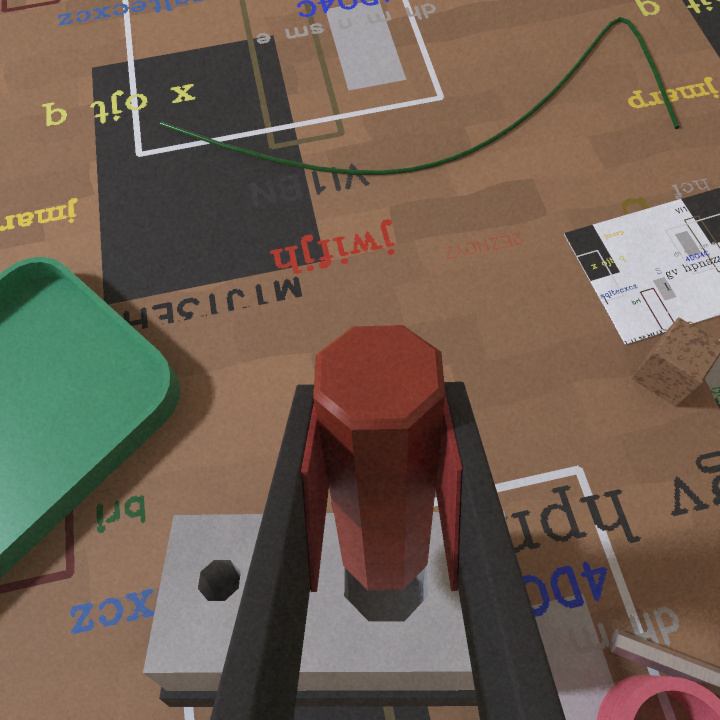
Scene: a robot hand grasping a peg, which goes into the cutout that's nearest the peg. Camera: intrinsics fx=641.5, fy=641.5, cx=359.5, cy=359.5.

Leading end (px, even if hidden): [384, 550]
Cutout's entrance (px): [385, 578]
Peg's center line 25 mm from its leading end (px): [383, 508]
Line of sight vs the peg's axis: 22 deg
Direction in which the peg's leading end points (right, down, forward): [0.04, 0.62, 0.79]
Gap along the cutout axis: 21 mm
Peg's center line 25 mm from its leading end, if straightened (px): [384, 508]
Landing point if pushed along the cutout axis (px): [385, 578]

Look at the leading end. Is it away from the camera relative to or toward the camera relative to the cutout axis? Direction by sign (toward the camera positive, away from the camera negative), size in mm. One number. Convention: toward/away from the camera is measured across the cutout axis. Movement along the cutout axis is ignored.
0

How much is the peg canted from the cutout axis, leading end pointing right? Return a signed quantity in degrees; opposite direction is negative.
0
